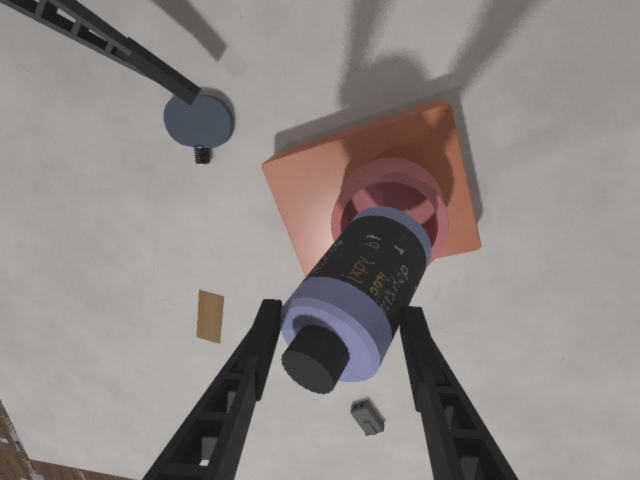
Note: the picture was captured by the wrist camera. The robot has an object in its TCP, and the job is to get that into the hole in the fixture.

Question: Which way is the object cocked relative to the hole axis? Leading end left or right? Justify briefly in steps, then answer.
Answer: Leading end at (389, 241)
50 mm back along its center line: (343, 315)
If it were straight, that would be at (386, 303)
The difference has a component of 42.9 px left
At about 2.8 px/mm, that's 42.9 / 2.8 = 15.3 mm
Its tail end leans asin(15.3 / 50) = 18° that way, so its leading end points right
Final answer: Right
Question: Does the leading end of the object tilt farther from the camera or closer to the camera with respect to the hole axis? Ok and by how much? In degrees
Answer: Closer, 11°
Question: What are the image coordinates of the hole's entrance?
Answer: (388, 228)
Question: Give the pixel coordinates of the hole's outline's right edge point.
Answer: (437, 231)
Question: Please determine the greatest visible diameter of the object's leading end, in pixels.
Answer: 78 px
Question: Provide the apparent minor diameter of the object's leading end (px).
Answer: 59 px
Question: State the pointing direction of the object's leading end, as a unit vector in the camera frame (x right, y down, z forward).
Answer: [0.47, -0.54, 0.70]
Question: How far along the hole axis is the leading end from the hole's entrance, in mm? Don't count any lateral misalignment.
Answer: 16.0 mm
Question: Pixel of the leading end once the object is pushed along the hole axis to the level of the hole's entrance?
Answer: (390, 227)
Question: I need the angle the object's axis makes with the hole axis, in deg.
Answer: 21°
